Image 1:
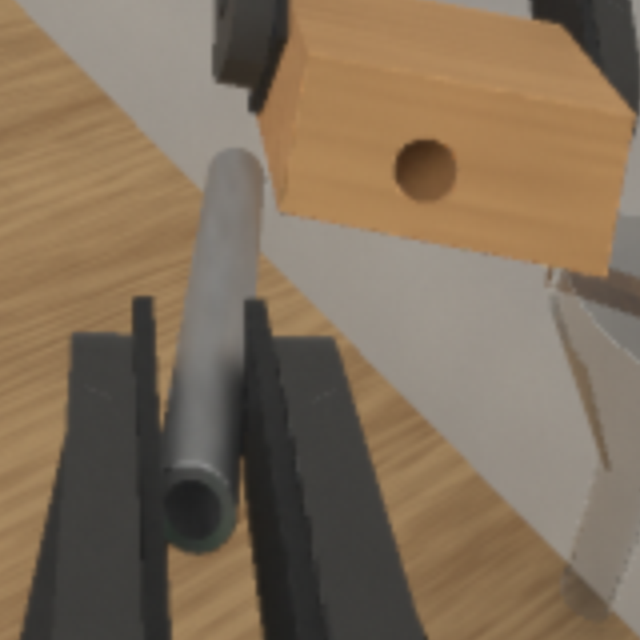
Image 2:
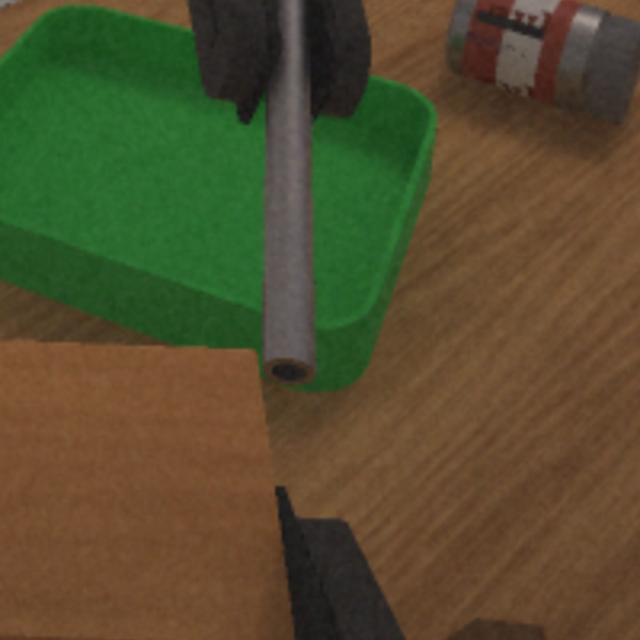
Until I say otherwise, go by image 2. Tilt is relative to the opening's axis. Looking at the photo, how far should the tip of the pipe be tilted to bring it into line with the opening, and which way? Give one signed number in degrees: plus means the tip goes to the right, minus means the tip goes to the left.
8°
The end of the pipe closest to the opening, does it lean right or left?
It leans left.
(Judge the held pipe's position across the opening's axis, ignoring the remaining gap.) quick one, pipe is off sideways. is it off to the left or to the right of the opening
to the right
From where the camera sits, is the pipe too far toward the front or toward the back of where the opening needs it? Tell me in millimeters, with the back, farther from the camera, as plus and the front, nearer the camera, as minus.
+5.6 mm
